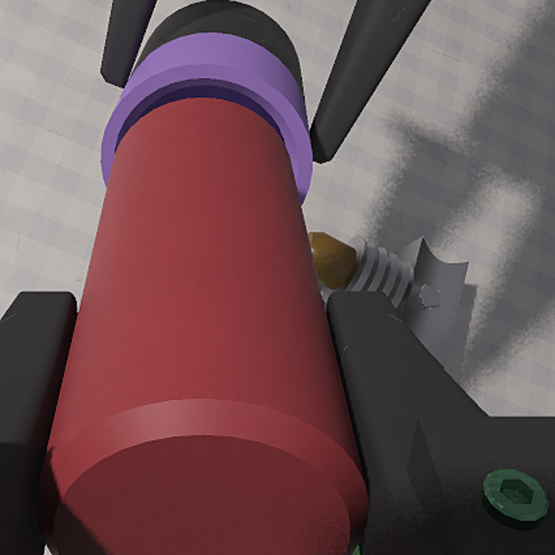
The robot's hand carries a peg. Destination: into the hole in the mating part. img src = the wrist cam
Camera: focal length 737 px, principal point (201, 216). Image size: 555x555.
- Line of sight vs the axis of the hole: 26°
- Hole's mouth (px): (205, 167)
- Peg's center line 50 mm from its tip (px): (202, 388)
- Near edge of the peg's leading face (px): (213, 105)
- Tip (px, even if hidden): (201, 177)
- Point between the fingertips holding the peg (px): (201, 322)
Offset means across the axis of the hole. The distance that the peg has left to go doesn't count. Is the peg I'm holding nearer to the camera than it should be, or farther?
It's nearer than it should be.
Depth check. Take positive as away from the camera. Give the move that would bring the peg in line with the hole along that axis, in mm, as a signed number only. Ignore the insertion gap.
+4.9
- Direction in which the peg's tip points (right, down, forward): [0.00, -0.51, 0.86]
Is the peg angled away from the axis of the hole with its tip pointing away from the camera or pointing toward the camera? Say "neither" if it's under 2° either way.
neither
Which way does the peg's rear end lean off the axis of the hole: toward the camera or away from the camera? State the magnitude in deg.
Away, 1°
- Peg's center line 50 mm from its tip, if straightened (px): (168, 378)
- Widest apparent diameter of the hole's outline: 163 px
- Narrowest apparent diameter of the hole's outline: 146 px
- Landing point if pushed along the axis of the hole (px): (207, 143)
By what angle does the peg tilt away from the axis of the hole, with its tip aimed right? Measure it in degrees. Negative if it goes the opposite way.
-4
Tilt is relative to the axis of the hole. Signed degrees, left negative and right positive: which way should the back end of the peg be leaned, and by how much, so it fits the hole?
-4°
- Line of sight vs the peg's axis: 28°
